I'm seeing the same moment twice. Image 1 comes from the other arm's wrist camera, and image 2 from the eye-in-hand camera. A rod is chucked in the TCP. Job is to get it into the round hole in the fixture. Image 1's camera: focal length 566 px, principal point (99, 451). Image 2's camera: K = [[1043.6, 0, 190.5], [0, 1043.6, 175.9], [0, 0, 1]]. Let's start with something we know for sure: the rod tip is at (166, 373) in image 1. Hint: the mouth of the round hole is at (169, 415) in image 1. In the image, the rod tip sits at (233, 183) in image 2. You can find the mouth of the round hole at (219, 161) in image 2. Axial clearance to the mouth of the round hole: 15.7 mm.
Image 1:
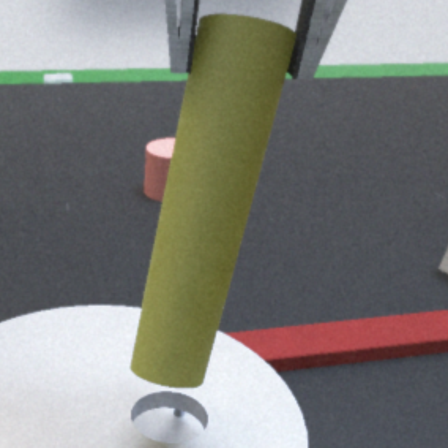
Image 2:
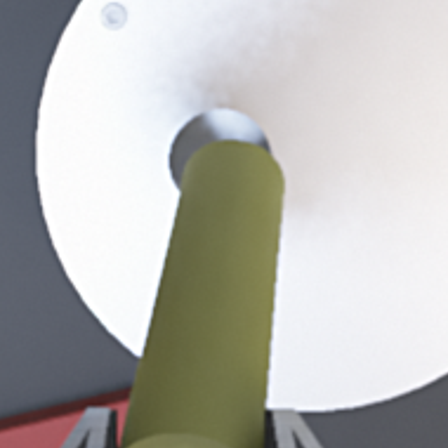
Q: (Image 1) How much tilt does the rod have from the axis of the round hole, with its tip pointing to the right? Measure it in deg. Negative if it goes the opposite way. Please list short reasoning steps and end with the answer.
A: Tip at (166, 373)
50 mm back along its center line: (208, 193)
If it were straight, that would be at (183, 205)
The difference has a component of 23.9 px to the right
At about 4.05 px/mm, that's 23.9 / 4.05 = 5.9 mm
Its back end leans asin(5.9 / 50) = 7° that way, so its tip points to the left
=> -7
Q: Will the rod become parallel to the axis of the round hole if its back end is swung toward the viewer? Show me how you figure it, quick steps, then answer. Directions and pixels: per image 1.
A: If it were straight, the rod would be seen about 53° from end-on
It's seen about 71° from end-on
Its back end leans 71 - 53 = 18° away from the viewer, so its tip points toward the viewer
=> Yes
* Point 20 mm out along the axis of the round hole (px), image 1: (175, 364)
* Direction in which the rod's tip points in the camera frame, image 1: [-0.16, 0.87, 0.46]
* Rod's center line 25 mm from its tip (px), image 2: (223, 250)
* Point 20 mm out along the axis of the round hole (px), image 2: (224, 183)
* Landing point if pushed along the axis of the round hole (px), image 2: (229, 166)
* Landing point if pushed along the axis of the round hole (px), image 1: (162, 413)
